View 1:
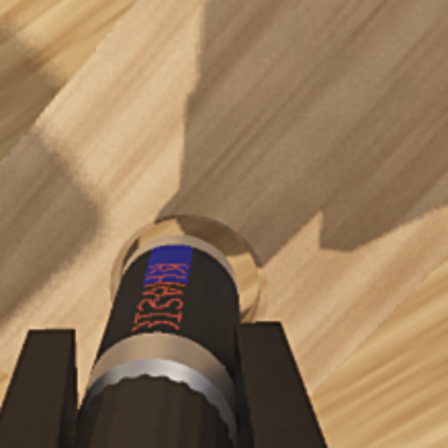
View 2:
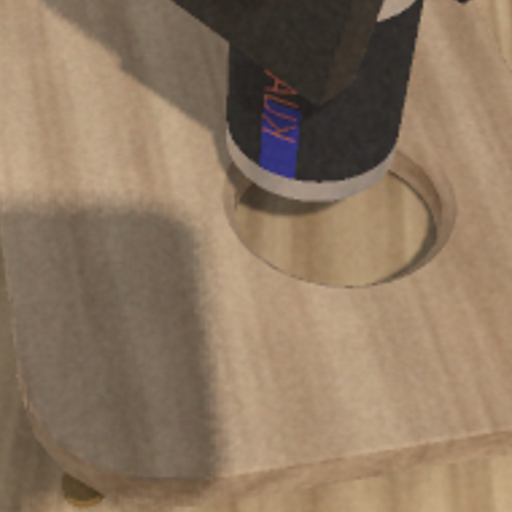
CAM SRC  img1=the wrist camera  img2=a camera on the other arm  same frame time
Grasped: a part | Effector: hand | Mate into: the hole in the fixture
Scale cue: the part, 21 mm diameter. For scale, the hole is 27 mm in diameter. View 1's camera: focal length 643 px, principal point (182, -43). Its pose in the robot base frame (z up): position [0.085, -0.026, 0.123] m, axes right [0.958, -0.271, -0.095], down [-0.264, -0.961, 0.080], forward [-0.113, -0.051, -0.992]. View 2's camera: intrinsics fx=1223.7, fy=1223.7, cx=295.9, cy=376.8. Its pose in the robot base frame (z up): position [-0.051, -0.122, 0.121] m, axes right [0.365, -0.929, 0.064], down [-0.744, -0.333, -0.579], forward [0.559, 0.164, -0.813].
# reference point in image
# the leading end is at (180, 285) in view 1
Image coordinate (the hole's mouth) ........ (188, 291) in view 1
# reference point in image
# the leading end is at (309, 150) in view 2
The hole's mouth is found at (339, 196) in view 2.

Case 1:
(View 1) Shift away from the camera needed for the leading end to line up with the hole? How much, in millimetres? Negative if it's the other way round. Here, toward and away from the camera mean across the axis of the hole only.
4.5
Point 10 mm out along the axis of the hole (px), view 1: (183, 325)
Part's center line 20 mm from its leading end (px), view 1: (167, 365)
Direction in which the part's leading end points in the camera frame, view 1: [0.10, -0.09, 0.99]
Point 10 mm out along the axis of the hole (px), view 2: (347, 139)
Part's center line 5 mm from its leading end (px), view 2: (313, 120)
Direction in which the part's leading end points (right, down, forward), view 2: [-0.07, 0.58, 0.81]
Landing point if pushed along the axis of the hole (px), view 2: (306, 183)
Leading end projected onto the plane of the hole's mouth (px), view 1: (183, 267)

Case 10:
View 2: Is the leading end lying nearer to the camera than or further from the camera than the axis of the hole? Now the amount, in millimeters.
Further, 1.8 mm

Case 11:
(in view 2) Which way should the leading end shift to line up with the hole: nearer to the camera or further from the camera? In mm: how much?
Nearer, 1.8 mm
